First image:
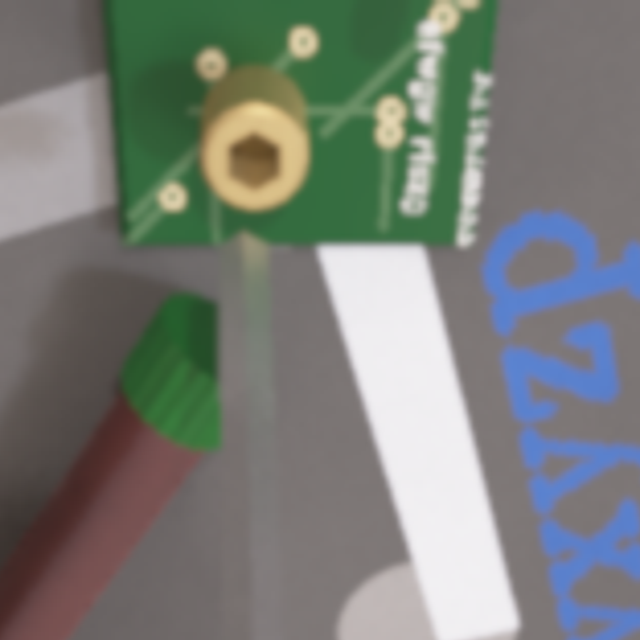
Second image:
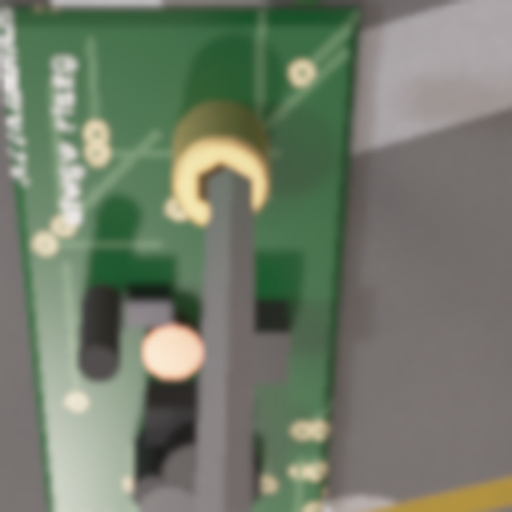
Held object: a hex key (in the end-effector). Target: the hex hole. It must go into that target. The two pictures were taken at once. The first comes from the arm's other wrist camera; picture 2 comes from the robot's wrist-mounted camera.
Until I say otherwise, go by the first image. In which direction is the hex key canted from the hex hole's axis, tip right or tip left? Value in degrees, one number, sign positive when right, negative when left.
-1

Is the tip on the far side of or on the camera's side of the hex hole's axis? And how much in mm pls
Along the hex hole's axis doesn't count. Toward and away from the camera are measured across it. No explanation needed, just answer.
3.3 mm to the far side

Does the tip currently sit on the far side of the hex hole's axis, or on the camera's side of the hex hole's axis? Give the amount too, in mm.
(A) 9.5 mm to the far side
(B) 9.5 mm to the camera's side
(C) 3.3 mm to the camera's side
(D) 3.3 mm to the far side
D

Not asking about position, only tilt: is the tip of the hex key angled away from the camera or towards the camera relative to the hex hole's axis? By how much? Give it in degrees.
0°

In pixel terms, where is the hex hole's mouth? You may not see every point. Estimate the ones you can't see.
(254, 161)

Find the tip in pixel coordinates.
(243, 256)

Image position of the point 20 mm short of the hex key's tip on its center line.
(248, 446)

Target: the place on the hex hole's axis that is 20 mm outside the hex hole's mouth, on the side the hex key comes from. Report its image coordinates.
(252, 339)

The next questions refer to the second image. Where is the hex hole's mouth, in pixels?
(220, 186)

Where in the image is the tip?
(231, 189)

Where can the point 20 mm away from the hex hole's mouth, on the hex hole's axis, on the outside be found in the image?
(222, 354)

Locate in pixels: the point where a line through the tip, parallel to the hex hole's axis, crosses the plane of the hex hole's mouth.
(230, 144)

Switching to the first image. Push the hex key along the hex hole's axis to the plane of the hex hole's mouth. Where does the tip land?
(244, 208)

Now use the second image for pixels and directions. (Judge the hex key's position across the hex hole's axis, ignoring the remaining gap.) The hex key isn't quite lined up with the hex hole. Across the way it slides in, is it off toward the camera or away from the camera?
toward
